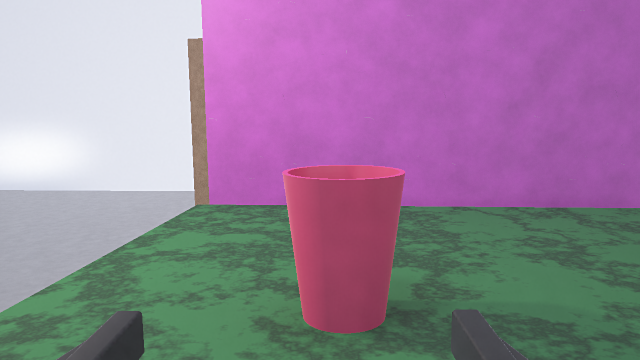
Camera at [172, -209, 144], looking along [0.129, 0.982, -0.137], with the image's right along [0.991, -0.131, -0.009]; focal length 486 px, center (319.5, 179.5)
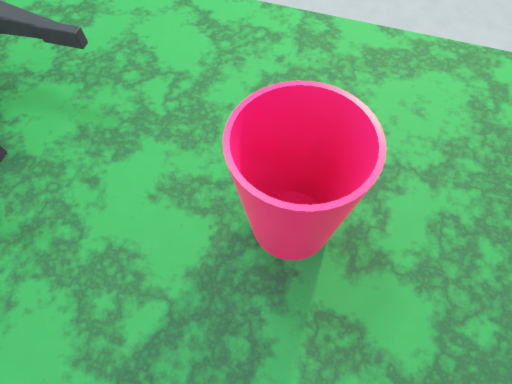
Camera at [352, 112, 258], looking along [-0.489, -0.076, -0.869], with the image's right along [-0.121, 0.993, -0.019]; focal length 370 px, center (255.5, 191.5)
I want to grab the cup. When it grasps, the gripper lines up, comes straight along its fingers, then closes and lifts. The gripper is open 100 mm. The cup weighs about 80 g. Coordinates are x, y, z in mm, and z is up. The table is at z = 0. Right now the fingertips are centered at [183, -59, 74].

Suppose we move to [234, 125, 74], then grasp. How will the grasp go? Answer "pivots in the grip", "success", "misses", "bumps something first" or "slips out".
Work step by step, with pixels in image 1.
Open fingertips: [275, 212] and [416, 211]
Their height above the table: 74 mm
Way in: clear.
The fingers overlap it by 45 mm from their tips.
Width at the pads: 77 mm
Once gripped, the pads press on it about 5° from head-on.
Weight: about 80 g
Center of mass: [343, 248]
The pads can hold that.
Answer: success

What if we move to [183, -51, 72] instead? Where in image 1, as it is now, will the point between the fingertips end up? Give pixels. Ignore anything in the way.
[294, 325]

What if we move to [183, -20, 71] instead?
[288, 295]

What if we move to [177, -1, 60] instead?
[272, 304]

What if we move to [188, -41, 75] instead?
[305, 306]
